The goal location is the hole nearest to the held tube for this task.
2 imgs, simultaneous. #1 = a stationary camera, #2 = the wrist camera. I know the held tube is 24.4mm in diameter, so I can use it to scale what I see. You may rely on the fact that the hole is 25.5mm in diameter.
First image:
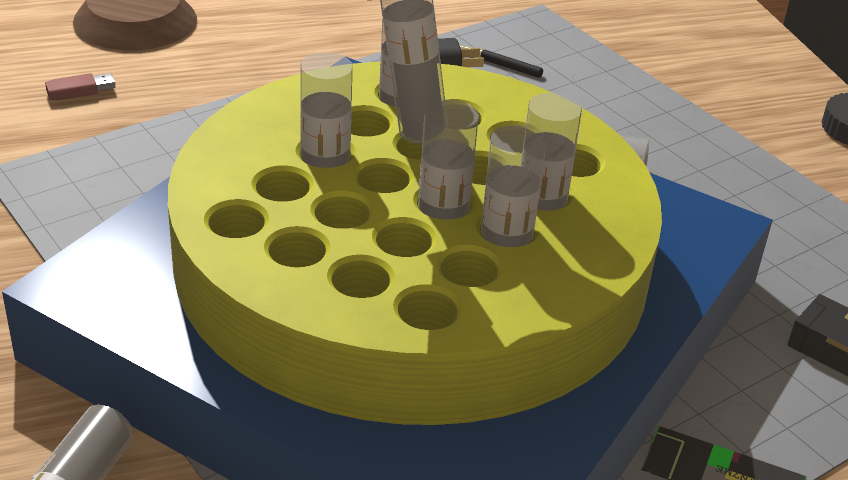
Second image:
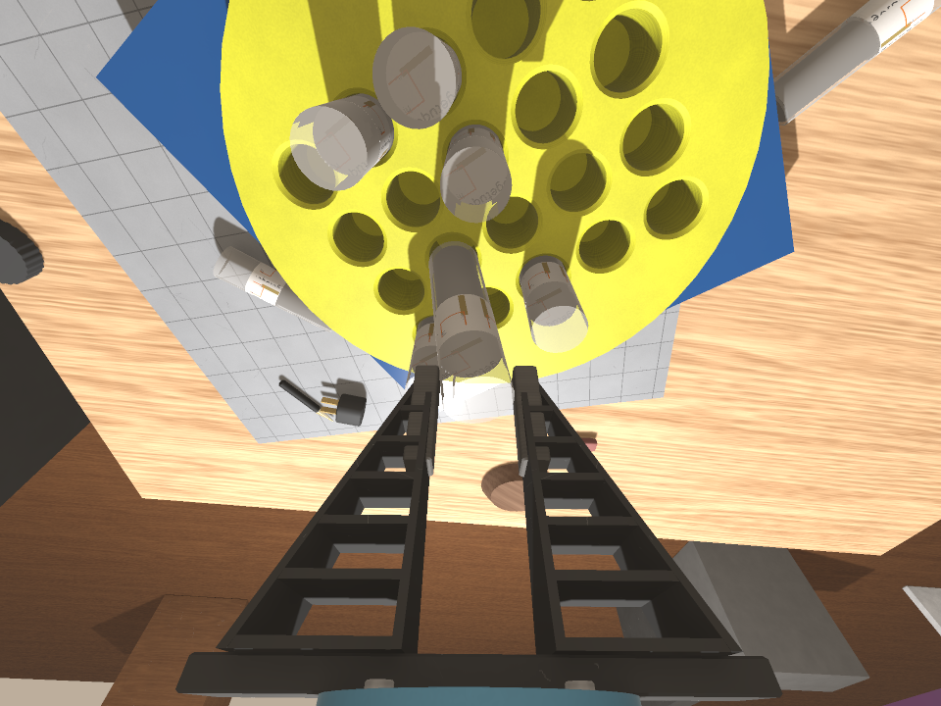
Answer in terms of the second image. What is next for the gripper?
Swing the held tube's rear end 8° to the left and 6° toward the viewer, pivoting on its tip. Shift the held tube 2.3 mm away from the viewer. Then push it straight in.
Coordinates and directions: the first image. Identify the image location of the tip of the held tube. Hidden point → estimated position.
[424, 131]
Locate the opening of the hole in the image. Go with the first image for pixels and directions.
[422, 143]
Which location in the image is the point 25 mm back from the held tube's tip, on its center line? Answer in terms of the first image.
[418, 87]
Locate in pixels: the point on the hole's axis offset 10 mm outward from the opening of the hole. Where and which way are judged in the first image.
[423, 126]
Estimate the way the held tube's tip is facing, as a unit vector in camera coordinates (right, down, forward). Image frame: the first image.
[0.12, 0.81, 0.57]
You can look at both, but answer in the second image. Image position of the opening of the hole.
[453, 260]
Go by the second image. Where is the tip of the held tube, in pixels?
[453, 262]
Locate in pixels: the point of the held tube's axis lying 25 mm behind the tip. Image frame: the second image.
[458, 292]
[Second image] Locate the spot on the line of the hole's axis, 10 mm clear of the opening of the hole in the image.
[452, 268]
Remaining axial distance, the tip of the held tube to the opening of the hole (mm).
8.4 mm
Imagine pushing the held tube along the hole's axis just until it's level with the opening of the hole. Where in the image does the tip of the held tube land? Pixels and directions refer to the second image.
[454, 256]
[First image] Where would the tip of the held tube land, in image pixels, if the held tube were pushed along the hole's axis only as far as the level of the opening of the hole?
[423, 146]
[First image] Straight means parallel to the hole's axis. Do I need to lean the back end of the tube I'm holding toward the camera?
Yes.
